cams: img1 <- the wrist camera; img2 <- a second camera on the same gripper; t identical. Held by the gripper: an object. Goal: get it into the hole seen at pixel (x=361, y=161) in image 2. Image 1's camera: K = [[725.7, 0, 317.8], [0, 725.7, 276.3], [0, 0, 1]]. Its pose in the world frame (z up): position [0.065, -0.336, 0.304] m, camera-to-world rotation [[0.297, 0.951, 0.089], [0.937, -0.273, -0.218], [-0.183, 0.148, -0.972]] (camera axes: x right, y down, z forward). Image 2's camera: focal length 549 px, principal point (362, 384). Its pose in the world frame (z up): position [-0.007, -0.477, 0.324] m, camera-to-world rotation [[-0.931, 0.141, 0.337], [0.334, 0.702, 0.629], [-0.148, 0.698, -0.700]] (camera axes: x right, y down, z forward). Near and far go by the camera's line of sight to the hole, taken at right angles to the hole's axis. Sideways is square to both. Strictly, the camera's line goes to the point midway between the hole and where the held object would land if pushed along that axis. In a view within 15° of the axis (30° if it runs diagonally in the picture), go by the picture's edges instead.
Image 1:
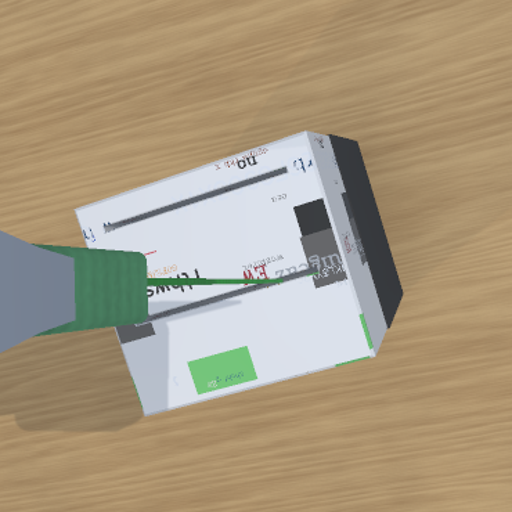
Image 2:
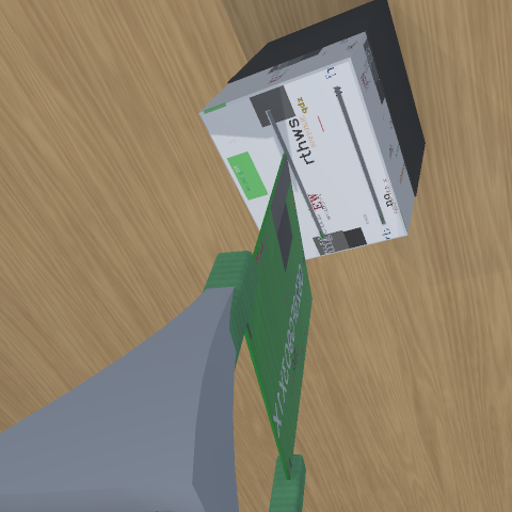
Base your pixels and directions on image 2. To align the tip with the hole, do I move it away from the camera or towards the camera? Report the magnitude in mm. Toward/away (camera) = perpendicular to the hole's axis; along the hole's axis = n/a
14 mm towards
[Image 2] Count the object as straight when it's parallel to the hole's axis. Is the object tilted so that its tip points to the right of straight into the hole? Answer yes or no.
no
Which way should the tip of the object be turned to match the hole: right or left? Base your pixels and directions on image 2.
Right
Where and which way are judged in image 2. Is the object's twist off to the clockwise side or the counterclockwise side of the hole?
clockwise
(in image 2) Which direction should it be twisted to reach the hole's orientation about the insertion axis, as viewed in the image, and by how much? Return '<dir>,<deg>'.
counterclockwise,14
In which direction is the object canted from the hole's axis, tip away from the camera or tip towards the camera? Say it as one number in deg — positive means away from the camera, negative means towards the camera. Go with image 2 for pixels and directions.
6
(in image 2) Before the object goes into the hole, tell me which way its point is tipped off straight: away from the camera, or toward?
Away
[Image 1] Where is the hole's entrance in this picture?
(192, 200)
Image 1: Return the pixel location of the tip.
(162, 283)
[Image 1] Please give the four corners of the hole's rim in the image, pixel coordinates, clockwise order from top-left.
(105, 225), (282, 167), (284, 173), (107, 231)
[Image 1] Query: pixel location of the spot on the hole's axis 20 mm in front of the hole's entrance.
(163, 204)
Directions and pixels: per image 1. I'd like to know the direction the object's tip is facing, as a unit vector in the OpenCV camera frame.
[0.23, 0.00, 0.97]
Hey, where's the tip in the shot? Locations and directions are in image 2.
(299, 232)
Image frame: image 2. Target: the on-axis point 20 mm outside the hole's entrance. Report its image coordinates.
(353, 184)
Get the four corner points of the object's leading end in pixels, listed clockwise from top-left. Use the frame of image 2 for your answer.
(284, 157), (287, 157), (311, 295), (309, 295)
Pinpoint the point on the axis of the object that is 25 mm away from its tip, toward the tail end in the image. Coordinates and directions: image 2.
(292, 269)
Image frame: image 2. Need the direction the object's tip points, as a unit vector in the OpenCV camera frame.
[0.00, -0.67, 0.74]
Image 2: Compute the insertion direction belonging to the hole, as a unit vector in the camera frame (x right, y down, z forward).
[0.15, -0.70, 0.70]
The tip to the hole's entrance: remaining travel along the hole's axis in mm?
41 mm
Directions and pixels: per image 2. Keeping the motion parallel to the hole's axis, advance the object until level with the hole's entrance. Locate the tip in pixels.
(323, 180)
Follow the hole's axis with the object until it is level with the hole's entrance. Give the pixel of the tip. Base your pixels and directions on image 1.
(222, 259)
